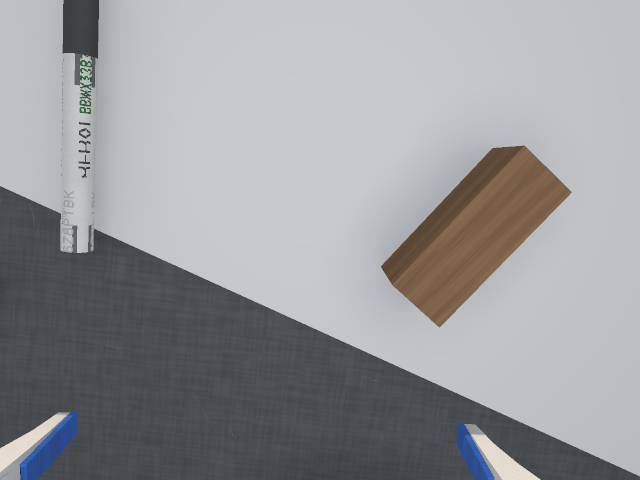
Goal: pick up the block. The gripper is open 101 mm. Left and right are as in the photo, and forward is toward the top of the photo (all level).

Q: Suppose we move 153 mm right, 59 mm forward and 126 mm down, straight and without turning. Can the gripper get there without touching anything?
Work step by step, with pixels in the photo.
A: Path of the gripper's tip: (268, 427) to (598, 183)
Height above the table: 152 mm to 26 mm
After 183 mm, a finger hits the block at (470, 203).
Answer: No

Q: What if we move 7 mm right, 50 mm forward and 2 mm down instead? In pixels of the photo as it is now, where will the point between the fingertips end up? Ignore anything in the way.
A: (293, 241)

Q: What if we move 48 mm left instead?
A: (86, 428)

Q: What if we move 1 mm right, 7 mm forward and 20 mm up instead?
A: (264, 445)

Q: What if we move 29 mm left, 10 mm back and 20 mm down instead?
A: (179, 424)

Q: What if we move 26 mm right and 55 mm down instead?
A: (350, 351)

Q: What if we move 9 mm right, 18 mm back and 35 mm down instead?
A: (303, 422)
